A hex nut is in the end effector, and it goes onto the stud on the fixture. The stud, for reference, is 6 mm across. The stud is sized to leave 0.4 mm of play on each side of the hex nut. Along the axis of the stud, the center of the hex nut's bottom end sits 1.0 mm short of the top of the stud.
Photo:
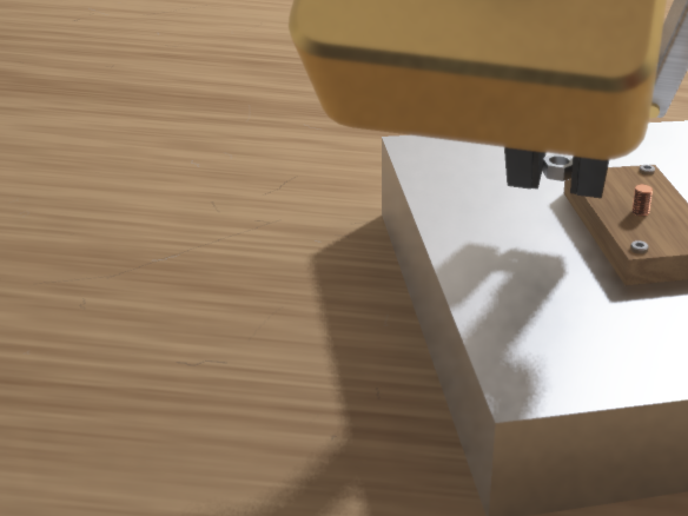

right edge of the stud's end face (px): [652, 189]
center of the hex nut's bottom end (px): [557, 174]
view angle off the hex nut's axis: 64.2°
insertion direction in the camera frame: [-0.06, 0.84, 0.53]
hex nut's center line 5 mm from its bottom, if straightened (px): [559, 160]

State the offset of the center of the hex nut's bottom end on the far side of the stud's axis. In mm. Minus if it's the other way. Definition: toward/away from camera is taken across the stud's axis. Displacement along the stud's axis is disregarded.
0.8

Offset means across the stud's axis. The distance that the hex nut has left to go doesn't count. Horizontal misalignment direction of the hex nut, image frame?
left

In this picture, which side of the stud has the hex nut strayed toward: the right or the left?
It has strayed toward the left.
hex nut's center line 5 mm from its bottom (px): [559, 160]

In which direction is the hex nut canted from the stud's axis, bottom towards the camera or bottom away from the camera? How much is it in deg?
0.0°
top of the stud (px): [643, 188]
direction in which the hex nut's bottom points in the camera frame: [-0.06, 0.84, 0.53]
